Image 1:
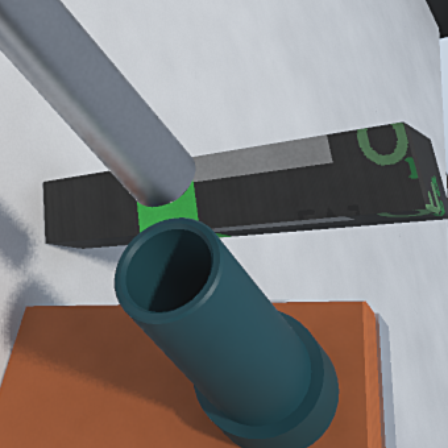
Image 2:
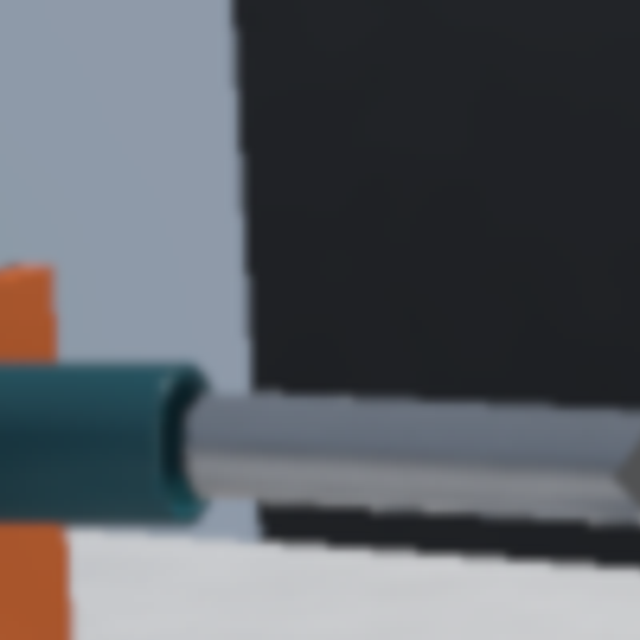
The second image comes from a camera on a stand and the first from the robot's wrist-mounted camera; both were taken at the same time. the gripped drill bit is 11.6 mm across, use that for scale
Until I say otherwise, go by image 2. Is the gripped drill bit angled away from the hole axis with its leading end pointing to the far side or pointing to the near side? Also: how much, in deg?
0°
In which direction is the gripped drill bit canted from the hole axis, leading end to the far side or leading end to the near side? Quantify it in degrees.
0°
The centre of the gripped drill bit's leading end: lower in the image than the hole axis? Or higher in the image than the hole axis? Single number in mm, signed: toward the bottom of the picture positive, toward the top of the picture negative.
-0.1
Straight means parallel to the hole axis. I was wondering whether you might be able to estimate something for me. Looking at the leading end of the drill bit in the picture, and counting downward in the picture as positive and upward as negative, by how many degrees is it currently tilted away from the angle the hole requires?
-2°
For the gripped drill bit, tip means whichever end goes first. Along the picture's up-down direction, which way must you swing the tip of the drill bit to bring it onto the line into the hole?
Downward
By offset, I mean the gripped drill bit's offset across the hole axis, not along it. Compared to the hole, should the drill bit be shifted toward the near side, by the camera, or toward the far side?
Toward the far side, 11.7 mm.
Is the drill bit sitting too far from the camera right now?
No
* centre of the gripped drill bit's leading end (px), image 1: (167, 182)
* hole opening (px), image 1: (165, 266)
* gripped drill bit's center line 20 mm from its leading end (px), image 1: (97, 102)
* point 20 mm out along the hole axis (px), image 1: (97, 188)
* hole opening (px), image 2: (189, 444)
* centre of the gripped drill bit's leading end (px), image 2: (198, 444)
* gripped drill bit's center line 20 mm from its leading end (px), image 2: (367, 453)
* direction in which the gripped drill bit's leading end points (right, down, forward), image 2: [-0.91, -0.03, 0.40]
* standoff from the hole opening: 6.3 mm
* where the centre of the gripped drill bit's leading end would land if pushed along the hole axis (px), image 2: (146, 443)
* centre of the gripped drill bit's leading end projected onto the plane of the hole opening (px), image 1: (186, 205)
